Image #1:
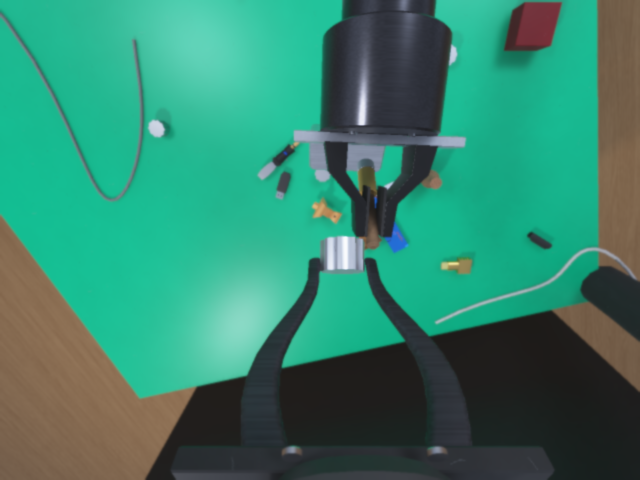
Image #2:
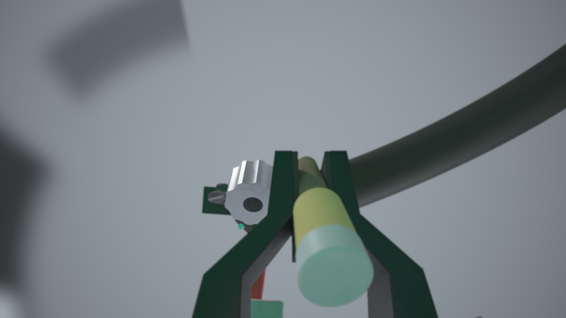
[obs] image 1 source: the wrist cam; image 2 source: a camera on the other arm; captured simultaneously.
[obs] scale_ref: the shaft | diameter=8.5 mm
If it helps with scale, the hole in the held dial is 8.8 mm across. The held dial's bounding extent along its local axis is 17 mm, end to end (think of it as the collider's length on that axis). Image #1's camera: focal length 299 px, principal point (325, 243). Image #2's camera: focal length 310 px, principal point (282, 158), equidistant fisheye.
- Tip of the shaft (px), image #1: (373, 247)
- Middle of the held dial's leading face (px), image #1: (342, 241)
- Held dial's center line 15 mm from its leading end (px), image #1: (342, 268)
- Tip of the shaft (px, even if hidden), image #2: (306, 165)
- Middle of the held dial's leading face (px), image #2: (252, 204)
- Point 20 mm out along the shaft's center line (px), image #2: (302, 154)
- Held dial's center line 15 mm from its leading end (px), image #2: (255, 184)
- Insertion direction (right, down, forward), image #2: [0.00, 0.24, -0.97]
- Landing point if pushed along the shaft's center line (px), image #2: (251, 212)
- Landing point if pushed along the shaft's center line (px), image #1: (341, 229)

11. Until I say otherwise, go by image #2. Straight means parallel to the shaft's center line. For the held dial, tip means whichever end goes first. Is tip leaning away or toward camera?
away

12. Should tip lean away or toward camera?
toward

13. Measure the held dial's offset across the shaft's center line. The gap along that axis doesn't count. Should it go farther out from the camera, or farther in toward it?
Farther in toward the camera, 20.8 mm.

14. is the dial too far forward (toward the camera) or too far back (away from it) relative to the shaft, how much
too far back, 20.8 mm
